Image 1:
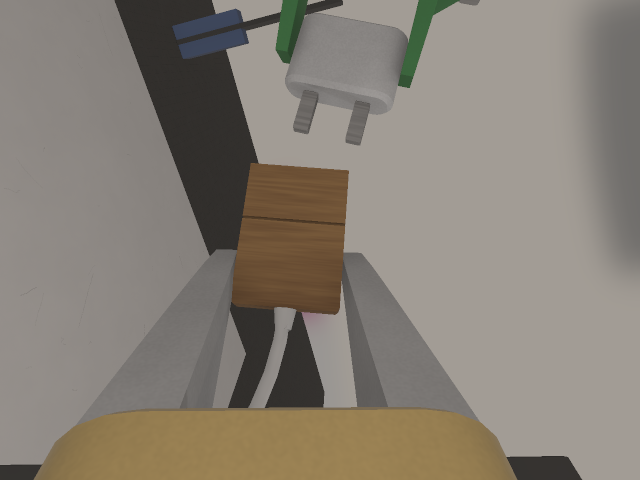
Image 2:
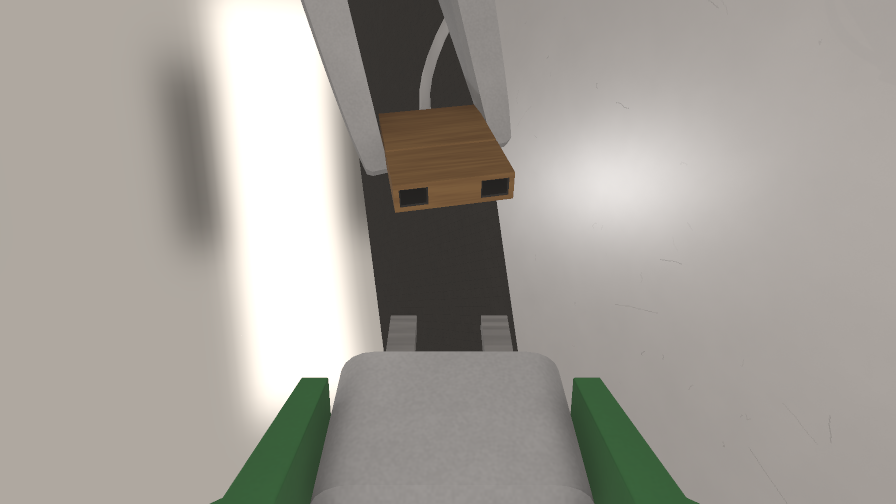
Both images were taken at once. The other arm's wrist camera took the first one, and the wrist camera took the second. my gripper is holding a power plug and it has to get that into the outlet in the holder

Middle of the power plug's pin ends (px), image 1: (326, 136)
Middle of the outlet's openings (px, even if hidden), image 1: (300, 172)
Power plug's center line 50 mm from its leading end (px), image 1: (355, 32)
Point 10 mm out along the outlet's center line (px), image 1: (303, 147)
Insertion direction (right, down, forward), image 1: [-0.08, 0.95, -0.32]
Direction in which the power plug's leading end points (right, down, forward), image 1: [-0.25, 0.95, -0.19]
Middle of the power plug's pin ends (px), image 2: (448, 320)
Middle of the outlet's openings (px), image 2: (454, 192)
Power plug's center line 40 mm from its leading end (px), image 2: (451, 466)
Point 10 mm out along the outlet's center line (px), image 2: (462, 213)
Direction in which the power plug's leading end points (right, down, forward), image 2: [0.00, -0.54, 0.84]
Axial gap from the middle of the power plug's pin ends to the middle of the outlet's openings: 27.2 mm
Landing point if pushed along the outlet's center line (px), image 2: (431, 252)
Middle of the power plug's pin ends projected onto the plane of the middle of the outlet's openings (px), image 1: (320, 197)

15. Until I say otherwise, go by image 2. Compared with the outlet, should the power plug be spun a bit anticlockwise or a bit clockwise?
anticlockwise

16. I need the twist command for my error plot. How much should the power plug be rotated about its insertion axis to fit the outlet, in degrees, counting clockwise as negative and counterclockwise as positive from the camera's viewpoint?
2°

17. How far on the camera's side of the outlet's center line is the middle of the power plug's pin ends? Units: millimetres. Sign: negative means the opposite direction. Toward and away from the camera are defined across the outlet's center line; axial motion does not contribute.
-17.2

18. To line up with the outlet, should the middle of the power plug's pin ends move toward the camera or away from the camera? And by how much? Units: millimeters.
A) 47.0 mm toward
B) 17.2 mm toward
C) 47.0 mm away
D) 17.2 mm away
B

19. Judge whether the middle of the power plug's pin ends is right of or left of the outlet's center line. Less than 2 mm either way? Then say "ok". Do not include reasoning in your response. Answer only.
Left

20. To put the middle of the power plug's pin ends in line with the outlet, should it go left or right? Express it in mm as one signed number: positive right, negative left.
11.1

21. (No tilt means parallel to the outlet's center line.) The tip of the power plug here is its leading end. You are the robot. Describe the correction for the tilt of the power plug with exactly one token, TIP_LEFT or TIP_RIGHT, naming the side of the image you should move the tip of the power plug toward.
TIP_LEFT

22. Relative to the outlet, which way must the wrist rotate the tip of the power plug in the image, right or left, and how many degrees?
Left, 8 degrees

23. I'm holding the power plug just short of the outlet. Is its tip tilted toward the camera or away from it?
Away from the camera.

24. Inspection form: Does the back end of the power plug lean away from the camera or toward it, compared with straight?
The back end leans 9° toward the camera.
